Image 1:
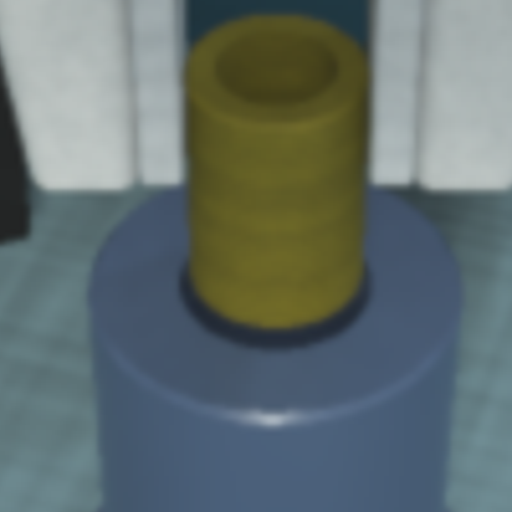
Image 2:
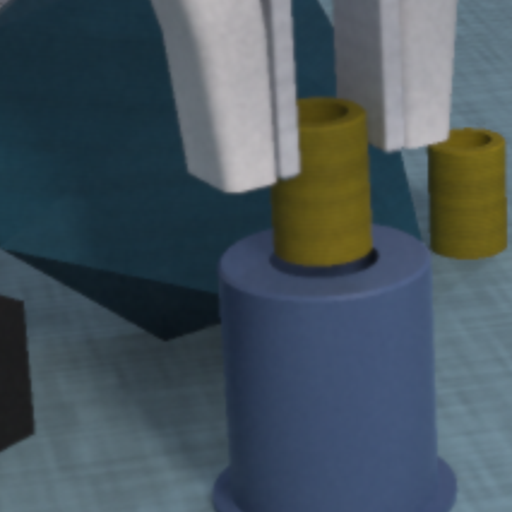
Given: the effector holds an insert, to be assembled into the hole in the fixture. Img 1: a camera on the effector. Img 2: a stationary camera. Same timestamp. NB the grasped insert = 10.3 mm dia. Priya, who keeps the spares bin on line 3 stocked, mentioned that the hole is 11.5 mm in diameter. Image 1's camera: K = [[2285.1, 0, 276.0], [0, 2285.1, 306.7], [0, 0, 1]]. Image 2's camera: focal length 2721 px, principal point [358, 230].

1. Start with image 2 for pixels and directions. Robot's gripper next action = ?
It's lined up and straight, so push it straight in.
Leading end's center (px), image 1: [276, 266]
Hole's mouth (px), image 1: [275, 282]
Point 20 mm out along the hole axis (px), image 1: [278, 9]
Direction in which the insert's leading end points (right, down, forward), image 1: [0.00, 0.72, 0.69]
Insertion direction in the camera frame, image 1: [-0.01, 0.72, 0.69]
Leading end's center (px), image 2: [322, 247]
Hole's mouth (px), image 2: [324, 257]
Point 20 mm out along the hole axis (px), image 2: [315, 74]
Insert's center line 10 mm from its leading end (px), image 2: [318, 157]
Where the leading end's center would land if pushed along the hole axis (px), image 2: [323, 256]
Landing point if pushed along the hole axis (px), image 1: [276, 279]
